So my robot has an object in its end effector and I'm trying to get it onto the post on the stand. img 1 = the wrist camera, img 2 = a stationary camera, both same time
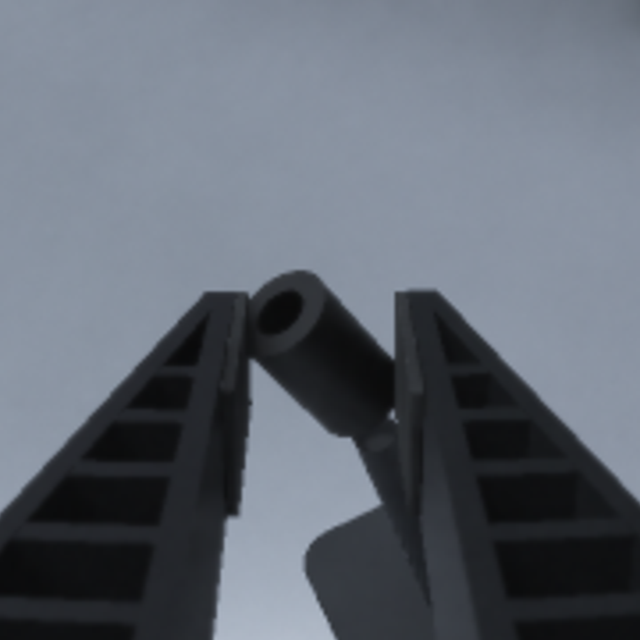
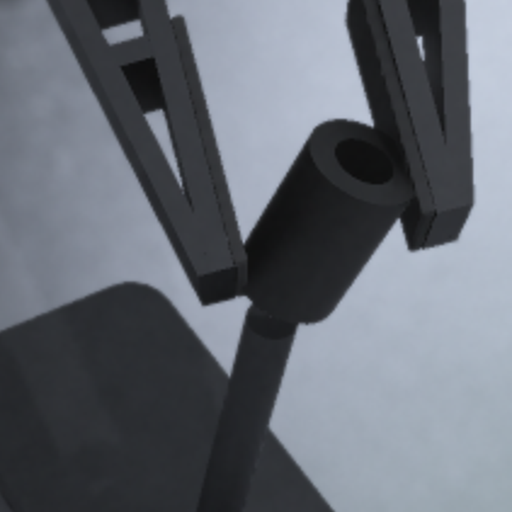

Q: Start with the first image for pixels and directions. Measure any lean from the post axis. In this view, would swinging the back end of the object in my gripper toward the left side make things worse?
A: Yes

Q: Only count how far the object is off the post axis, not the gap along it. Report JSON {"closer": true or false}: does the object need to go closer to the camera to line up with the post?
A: {"closer": true}
